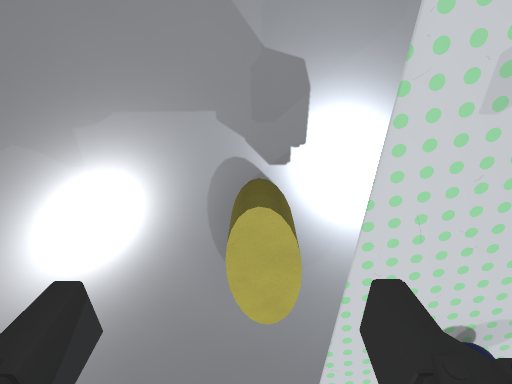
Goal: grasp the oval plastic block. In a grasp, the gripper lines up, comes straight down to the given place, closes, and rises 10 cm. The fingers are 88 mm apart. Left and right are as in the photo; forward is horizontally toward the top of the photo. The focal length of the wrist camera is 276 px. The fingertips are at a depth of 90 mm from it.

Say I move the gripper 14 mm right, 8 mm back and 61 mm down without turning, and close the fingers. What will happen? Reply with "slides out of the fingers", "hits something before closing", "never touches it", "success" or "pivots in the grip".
success

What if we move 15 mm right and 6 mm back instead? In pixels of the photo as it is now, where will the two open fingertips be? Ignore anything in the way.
[145, 318] and [406, 317]
